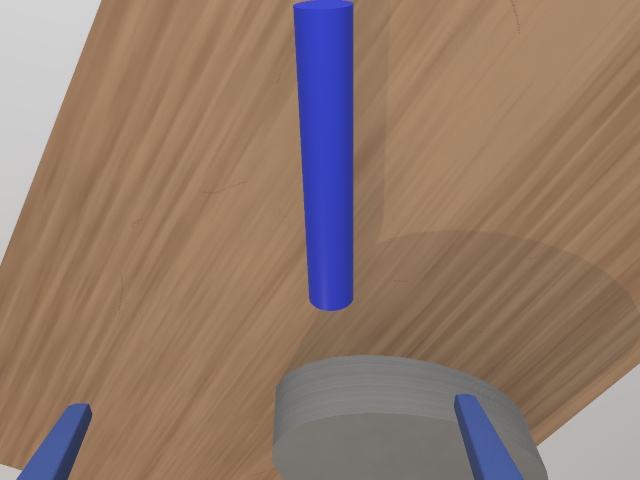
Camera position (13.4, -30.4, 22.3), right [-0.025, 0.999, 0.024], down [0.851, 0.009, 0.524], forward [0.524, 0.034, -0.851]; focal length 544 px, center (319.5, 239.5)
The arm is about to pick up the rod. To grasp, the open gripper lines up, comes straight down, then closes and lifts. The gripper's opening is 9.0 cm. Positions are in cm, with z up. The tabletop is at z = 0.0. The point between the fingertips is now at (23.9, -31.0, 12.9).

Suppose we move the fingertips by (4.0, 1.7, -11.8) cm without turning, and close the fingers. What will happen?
It's held firmly, and lifts cleanly.

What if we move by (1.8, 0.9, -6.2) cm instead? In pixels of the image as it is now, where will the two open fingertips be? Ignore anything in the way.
(182, 308) and (430, 303)

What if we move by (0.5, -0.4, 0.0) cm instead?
(77, 423) and (434, 414)

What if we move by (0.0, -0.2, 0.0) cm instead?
(83, 409) and (446, 400)
